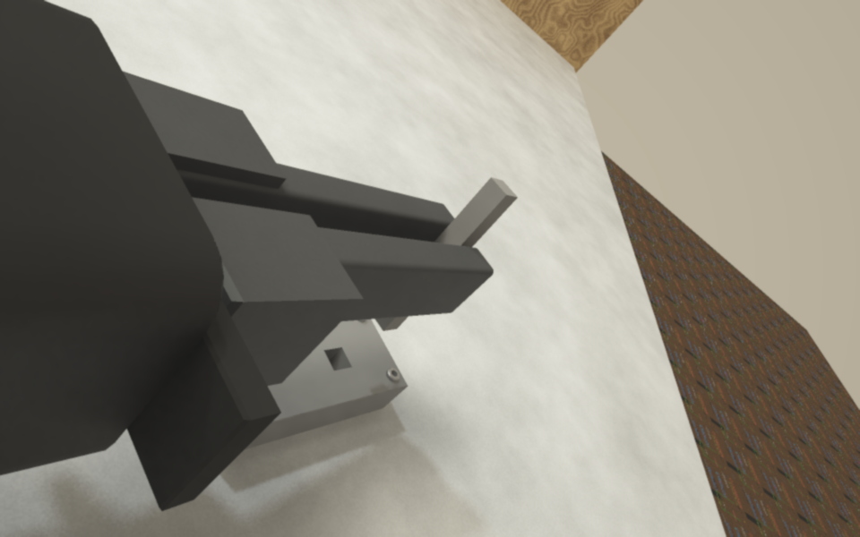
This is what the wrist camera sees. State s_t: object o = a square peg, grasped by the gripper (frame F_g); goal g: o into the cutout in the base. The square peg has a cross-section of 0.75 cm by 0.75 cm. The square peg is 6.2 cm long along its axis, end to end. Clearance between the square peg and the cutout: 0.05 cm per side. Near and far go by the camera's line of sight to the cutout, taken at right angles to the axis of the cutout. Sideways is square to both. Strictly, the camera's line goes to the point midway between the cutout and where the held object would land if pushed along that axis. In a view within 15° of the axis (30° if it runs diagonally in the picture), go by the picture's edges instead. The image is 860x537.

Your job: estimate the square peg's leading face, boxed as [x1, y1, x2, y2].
[371, 312, 397, 331]

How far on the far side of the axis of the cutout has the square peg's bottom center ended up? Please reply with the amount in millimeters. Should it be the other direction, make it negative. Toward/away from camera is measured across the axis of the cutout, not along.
2.5

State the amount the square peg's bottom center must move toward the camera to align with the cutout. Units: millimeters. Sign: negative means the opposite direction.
2.5

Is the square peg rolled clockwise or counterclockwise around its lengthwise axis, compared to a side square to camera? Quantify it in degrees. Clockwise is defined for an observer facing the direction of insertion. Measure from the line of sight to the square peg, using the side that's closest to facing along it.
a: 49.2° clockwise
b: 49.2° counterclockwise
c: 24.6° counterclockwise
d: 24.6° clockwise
d

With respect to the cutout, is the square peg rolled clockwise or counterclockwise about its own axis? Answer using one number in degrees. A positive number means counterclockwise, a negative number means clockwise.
2.5

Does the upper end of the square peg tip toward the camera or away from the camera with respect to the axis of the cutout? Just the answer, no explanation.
Away

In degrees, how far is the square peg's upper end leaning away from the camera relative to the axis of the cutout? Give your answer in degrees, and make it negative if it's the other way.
5.3

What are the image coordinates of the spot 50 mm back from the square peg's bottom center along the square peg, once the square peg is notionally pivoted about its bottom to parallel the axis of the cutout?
[480, 224]

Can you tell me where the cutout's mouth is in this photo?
[338, 358]

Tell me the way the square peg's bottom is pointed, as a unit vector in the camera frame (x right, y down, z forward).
[-0.61, 0.68, 0.41]

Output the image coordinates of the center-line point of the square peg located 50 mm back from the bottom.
[479, 215]

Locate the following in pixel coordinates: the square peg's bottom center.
[384, 321]

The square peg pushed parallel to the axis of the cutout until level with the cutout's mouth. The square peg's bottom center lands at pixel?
[346, 360]

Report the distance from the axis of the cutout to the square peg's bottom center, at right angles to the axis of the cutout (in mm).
3.5 mm
